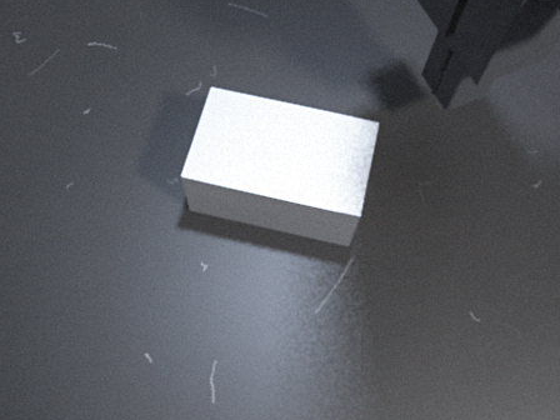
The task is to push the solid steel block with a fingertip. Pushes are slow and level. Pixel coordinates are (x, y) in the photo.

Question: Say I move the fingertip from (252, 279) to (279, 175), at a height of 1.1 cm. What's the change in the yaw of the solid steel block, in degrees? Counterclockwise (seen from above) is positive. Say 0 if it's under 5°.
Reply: 0
